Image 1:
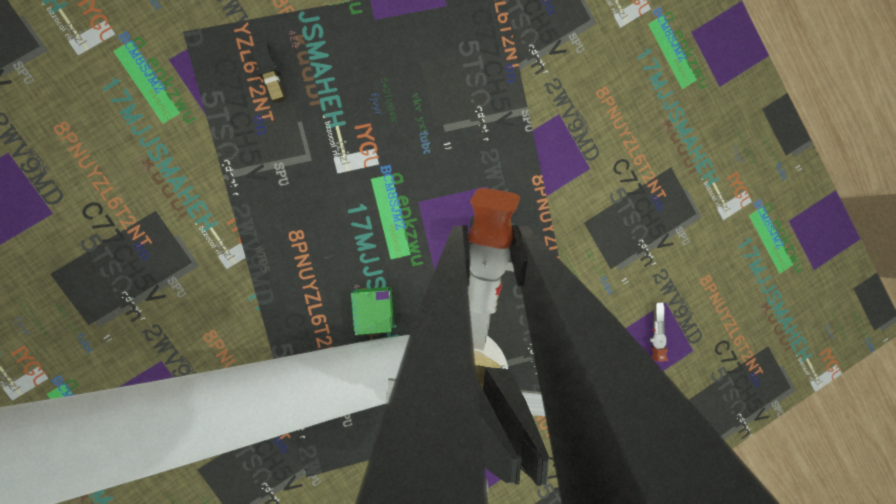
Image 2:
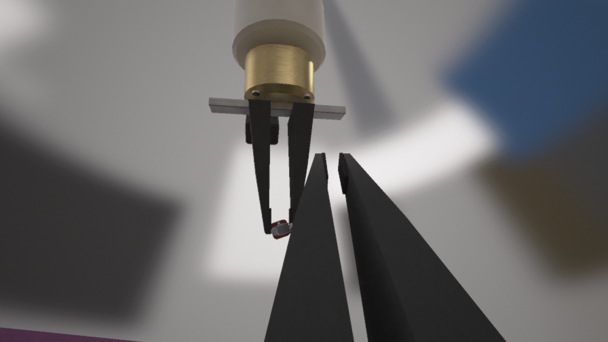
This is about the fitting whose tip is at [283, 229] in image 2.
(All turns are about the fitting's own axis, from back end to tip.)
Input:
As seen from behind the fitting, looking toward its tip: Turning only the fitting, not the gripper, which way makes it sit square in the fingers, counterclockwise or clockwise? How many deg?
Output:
17.5° counterclockwise
